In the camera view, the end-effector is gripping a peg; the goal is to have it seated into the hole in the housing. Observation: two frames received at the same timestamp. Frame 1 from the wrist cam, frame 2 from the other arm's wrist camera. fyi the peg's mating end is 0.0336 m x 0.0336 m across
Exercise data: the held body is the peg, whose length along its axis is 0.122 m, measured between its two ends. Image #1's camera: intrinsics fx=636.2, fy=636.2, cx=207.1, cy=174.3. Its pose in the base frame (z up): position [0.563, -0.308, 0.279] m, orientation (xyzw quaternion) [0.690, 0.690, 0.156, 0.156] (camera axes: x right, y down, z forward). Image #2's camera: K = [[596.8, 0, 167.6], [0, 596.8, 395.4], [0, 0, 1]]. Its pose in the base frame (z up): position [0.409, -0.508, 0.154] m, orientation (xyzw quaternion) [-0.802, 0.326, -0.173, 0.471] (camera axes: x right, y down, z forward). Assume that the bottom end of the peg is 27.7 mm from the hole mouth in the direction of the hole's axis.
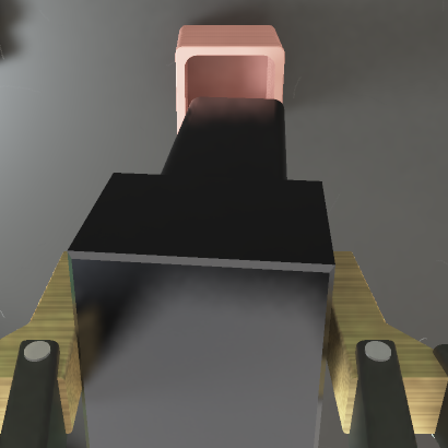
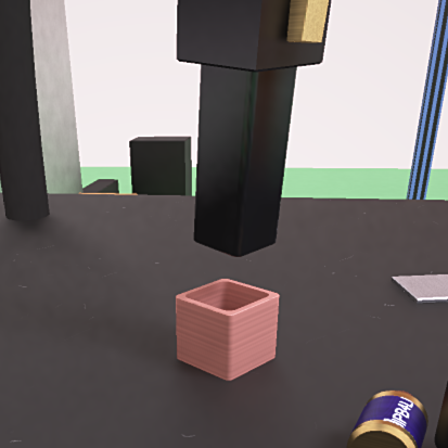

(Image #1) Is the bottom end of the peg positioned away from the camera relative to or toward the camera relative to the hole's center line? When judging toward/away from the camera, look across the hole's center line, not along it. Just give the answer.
Away
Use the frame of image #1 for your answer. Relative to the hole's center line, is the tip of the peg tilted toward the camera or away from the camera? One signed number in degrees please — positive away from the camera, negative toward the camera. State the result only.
2.5
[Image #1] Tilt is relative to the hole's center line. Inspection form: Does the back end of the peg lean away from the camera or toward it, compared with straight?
The back end leans 2.5° toward the camera.
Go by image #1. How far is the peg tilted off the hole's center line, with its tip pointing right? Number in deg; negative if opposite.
5.4
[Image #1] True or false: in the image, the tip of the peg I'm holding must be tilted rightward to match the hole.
False
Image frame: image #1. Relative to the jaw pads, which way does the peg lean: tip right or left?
Right
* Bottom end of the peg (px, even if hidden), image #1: (236, 141)
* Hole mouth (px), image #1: (229, 99)
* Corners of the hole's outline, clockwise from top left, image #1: (184, 55), (276, 55), (272, 140), (185, 140)
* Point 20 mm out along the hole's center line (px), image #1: (231, 116)
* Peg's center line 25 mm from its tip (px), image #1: (231, 168)
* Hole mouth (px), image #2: (227, 295)
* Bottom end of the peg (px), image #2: (234, 242)
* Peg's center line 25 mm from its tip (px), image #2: (238, 194)
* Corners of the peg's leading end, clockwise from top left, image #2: (192, 241), (232, 227), (276, 243), (237, 258)
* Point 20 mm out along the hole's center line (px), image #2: (227, 259)
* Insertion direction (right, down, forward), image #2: [0.03, 0.87, 0.50]
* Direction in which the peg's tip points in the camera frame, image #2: [-0.01, 0.82, 0.58]
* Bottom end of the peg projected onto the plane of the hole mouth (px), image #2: (233, 291)
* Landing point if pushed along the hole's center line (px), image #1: (233, 115)
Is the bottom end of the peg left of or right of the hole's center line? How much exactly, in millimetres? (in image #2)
3 mm right
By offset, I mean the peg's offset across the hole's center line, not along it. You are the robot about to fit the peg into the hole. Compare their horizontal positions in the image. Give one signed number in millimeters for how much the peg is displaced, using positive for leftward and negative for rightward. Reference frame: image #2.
-3 mm
